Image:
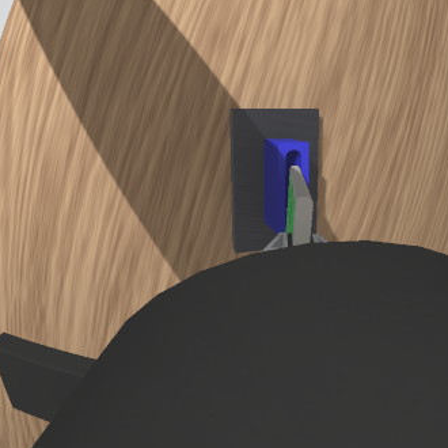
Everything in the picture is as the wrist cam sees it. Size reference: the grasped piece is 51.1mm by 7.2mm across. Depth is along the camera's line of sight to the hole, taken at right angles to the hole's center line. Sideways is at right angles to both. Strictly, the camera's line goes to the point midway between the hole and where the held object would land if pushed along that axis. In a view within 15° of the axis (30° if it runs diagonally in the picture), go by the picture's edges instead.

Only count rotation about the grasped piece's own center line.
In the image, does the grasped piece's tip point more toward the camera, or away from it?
Away
